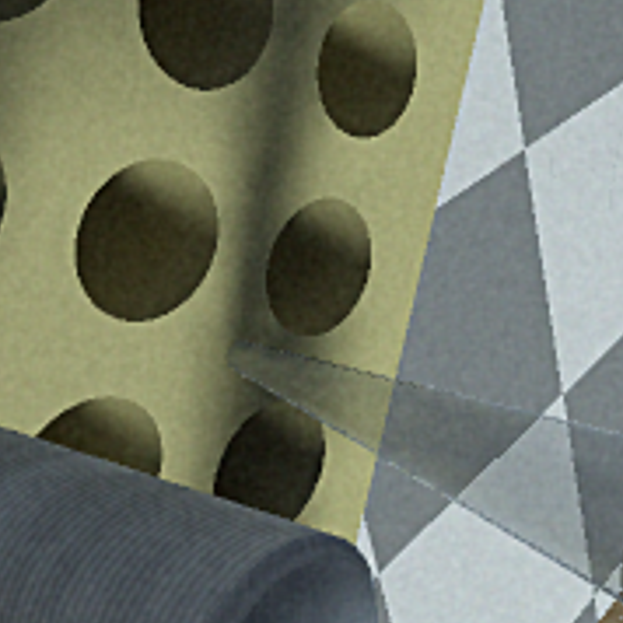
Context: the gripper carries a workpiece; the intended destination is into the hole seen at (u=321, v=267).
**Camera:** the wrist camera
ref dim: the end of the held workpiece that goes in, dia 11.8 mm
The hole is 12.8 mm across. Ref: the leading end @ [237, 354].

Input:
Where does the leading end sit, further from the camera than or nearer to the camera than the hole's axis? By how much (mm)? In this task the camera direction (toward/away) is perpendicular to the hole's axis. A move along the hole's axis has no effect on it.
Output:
nearer, 7 mm
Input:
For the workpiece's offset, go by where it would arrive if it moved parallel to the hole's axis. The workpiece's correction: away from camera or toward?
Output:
Away from the camera.
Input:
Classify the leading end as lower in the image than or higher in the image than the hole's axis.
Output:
lower
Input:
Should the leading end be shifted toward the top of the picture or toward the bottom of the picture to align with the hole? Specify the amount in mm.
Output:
up, 9 mm
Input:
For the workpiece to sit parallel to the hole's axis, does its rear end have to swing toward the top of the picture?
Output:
yes
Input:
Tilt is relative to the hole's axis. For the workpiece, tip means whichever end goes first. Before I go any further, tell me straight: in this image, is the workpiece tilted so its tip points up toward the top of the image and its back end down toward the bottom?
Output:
Yes
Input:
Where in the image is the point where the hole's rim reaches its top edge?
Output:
[342, 200]
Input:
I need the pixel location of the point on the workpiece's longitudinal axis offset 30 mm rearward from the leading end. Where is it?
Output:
[524, 471]
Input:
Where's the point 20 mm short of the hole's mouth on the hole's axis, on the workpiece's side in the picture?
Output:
[503, 309]
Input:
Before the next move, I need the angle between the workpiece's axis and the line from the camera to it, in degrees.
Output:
47°
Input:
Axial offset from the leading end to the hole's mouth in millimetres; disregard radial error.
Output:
0 mm
